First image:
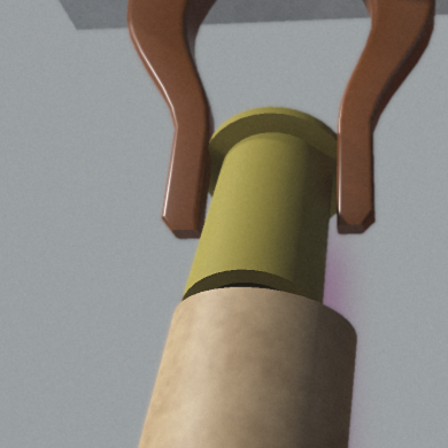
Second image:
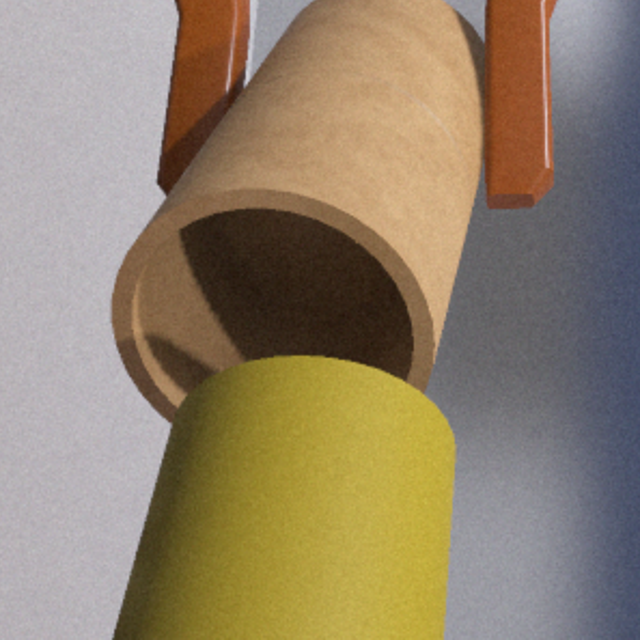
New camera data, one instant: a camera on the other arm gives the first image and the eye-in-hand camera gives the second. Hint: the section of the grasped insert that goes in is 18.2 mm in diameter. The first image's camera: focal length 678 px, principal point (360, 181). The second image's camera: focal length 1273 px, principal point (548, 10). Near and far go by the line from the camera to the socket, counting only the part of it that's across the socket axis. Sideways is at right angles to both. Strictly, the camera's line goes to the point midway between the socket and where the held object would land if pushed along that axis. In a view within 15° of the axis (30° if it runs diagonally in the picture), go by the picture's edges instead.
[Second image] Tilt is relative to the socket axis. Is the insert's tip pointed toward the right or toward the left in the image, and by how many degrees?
Toward the left, 9°
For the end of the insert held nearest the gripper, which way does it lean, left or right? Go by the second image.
right
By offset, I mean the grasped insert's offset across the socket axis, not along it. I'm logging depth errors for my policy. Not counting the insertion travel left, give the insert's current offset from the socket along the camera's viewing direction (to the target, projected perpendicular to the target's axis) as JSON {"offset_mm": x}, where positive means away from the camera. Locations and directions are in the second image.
{"offset_mm": 4.0}
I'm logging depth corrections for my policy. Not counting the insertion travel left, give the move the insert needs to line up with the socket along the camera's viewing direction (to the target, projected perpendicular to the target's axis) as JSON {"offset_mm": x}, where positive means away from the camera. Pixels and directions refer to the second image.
{"offset_mm": -4.0}
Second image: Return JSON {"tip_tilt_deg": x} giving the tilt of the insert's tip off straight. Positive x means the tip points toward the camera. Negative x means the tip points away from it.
{"tip_tilt_deg": 13}
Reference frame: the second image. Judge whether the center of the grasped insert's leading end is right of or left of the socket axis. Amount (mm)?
right, 5.3 mm
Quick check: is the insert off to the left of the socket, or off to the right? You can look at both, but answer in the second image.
It's off to the right.
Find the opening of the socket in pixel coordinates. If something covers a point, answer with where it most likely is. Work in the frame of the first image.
(266, 331)
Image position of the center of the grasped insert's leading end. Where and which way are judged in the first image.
(250, 320)
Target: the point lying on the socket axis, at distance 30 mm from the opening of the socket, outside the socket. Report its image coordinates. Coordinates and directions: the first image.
(299, 139)
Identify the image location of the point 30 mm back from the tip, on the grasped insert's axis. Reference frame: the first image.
(276, 179)
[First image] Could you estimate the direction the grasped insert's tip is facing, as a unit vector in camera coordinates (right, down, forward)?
[-0.01, 0.60, -0.80]
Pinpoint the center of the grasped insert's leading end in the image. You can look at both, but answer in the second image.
(314, 447)
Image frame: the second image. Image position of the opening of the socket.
(272, 333)
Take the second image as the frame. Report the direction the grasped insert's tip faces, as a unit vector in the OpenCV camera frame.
[0.00, -0.59, 0.81]
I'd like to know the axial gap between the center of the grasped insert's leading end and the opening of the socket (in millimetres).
4.0 mm
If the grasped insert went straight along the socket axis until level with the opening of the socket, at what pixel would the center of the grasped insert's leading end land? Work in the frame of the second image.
(328, 407)
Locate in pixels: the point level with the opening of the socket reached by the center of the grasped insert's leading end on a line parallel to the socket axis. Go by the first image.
(245, 350)
